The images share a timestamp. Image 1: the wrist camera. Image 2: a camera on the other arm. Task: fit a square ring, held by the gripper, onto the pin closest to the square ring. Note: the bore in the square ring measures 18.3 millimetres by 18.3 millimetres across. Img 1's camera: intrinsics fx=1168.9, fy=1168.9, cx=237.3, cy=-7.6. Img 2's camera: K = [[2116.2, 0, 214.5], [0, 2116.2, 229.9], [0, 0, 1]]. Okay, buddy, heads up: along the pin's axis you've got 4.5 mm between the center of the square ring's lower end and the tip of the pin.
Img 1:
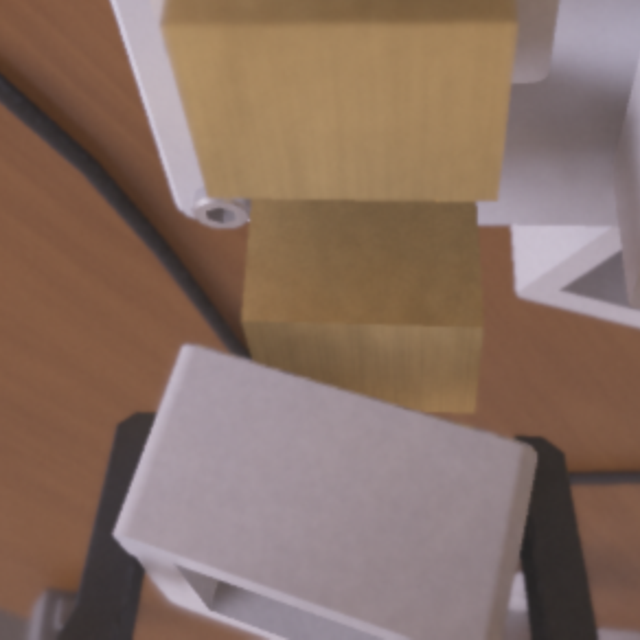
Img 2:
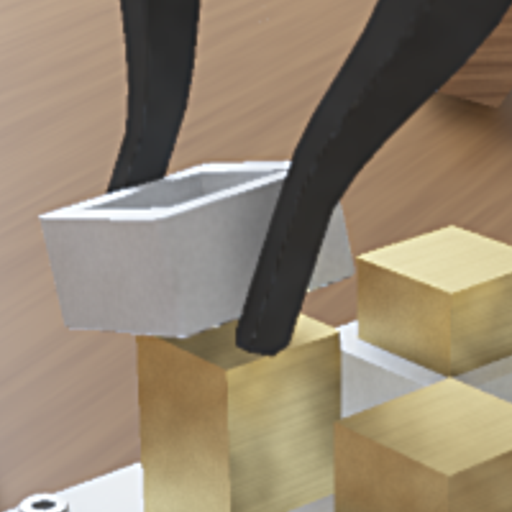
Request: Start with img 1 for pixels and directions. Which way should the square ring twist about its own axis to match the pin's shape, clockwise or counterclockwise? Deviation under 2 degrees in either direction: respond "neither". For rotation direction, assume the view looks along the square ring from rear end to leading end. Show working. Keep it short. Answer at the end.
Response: Across its leading end, its midline runs from [206, 396] to [525, 495]
Matched to the pin, that would run from [206, 396] to [525, 495]
So it's rolled about 0°
Answer: neither
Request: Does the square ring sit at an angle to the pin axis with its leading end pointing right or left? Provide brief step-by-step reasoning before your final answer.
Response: Leading end at [359, 443]
10 mm back along its center line: [323, 575]
If it were straight, that would be at [357, 581]
The difference has a component of 33.9 px left
At about 13.48 px/mm, that's 33.9 / 13.48 = 2.5 mm
Its rear end leans asin(2.5 / 10) = 14° that way, so its leading end points right
Answer: Right
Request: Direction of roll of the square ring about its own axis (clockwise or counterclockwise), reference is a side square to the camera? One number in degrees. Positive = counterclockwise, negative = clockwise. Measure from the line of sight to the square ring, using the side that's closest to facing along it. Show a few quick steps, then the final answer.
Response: Across its leading end, its midline runs from [206, 396] to [525, 495]
Square to the camera, that would run from [204, 390] to [522, 500]
So it's rolled about 6° counterclockwise
Answer: 6
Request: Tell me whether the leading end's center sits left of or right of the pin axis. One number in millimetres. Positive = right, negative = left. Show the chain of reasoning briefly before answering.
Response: Leading end at [359, 443], pin at [364, 369]
Gap along the axis ≈ 4.5 mm
Pushed straight on, it lands at [360, 387]
Its miss has a component of 4.7 px left
Scale that way ≈ 12.48 px/mm
Offset = 4.7 / 12.48 = 0.4 mm
Answer: -0.4
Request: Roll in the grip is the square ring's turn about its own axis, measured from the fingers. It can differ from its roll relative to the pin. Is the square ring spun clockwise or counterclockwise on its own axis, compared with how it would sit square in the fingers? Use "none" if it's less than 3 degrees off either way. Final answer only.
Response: Counterclockwise
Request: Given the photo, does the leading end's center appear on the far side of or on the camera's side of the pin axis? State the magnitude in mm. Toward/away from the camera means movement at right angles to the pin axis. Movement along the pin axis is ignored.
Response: Far side, 4.0 mm
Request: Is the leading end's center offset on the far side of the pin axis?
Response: Yes
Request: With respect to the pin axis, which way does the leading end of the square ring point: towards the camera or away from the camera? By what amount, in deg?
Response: Towards, 3 degrees
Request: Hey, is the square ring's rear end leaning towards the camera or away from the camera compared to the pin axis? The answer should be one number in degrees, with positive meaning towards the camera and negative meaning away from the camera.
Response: -3
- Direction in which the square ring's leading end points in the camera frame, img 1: [0.32, -0.78, 0.54]
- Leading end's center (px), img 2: [208, 301]
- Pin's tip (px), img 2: [237, 329]
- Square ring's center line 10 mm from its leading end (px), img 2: [191, 221]
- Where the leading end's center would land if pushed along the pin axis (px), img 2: [209, 336]
